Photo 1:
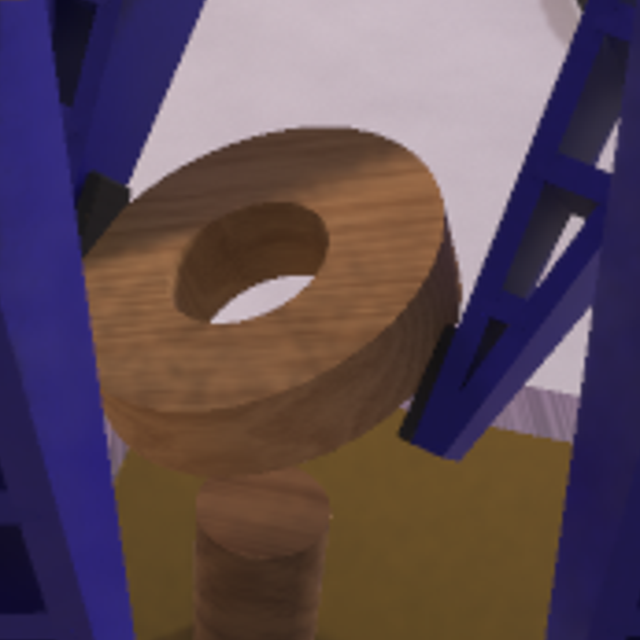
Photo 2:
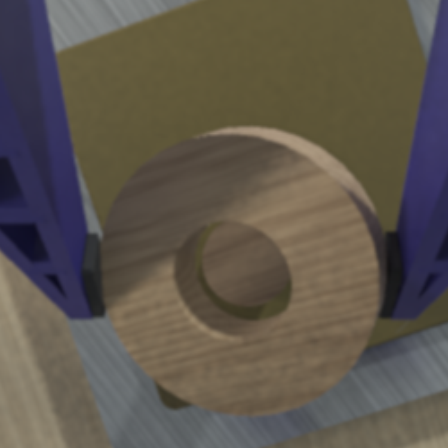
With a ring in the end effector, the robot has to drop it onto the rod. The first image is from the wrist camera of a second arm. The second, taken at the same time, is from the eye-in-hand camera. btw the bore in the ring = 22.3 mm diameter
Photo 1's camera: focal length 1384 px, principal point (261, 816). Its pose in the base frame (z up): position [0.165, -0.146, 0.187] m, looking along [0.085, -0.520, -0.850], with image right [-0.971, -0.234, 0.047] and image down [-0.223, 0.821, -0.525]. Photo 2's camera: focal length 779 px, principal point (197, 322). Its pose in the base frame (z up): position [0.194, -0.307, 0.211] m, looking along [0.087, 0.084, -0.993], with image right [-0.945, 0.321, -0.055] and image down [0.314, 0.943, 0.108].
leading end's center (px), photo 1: (275, 333)
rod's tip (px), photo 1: (263, 507)
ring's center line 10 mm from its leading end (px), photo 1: (252, 275)
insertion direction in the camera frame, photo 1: [-0.05, 0.53, 0.85]
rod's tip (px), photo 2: (247, 260)
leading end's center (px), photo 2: (249, 265)
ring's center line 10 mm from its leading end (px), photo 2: (234, 279)
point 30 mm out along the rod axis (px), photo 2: (249, 265)
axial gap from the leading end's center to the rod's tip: 34 mm
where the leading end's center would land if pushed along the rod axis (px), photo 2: (247, 260)
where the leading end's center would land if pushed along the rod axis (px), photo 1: (263, 507)
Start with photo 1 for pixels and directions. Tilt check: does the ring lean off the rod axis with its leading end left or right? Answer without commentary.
right
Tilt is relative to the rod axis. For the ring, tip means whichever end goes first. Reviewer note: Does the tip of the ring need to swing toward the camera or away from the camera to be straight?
The tip needs to swing 2.9° toward the camera.
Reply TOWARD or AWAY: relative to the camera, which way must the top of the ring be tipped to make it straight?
AWAY
